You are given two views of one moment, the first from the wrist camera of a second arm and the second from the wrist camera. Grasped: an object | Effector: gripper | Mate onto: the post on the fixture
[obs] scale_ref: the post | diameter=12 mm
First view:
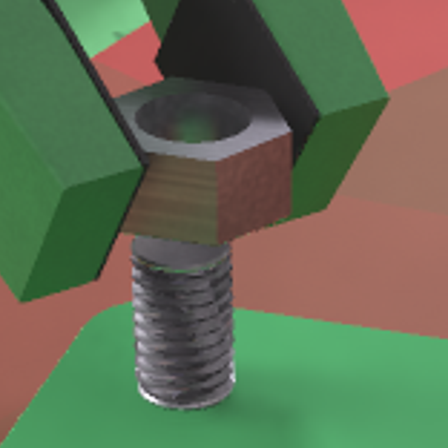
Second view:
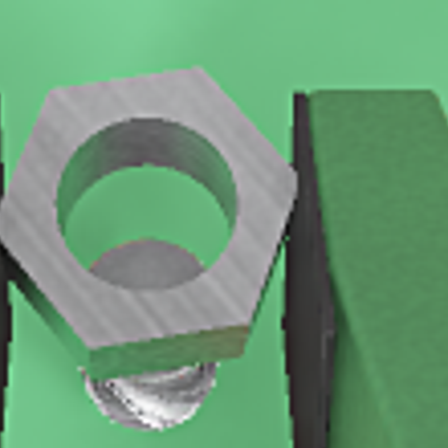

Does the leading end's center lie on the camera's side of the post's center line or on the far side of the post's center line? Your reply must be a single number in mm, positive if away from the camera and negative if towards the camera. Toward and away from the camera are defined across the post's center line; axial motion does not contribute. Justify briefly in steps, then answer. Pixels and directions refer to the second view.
The second view: leading end at (147, 245), post at (148, 308)
The first view: leading end at (195, 203), post at (181, 243)
Let g be the gap along the axis, d the offset away from the second view's camera, and s the offset to the right in the second view
s ≈ -0.1 mm
In the second view it looks 4.7 mm out along the axis: 0.26 g + 0.97 d = 4.7
In the first view it looks 4.4 mm out along the axis: 0.89 g - 0.39 d - 0.24 s = 4.4
Solving: g = 6.3 mm, d = 3.2 mm
=> 3.2
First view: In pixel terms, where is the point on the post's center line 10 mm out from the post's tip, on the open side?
(178, 162)
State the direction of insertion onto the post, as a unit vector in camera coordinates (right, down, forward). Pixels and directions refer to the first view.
[-0.05, 0.78, 0.63]
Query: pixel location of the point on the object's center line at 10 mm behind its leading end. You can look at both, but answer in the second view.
(147, 203)
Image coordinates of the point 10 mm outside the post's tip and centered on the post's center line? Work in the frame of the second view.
(148, 272)
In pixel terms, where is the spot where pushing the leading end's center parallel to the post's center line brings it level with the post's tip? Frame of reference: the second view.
(147, 269)
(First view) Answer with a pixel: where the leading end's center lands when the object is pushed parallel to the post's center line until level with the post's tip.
(196, 253)
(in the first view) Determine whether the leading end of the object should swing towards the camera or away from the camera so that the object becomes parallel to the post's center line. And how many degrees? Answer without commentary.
0°
